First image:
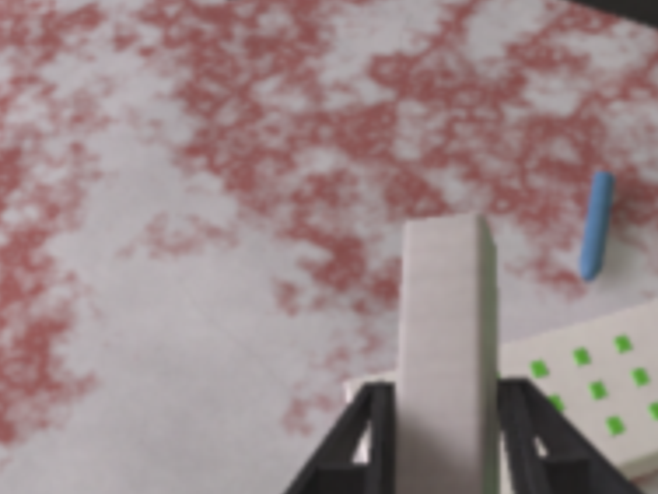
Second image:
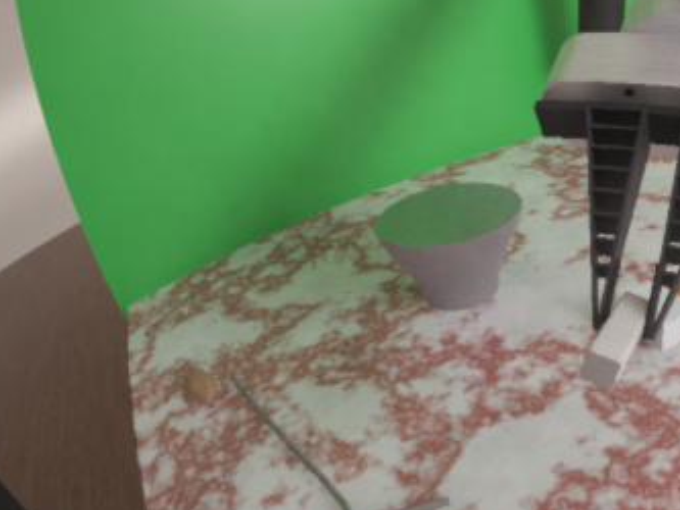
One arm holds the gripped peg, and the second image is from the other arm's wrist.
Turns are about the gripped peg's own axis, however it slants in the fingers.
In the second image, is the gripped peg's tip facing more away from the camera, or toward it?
Toward
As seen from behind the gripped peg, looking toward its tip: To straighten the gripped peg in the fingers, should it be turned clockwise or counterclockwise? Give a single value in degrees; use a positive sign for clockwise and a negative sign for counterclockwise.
14
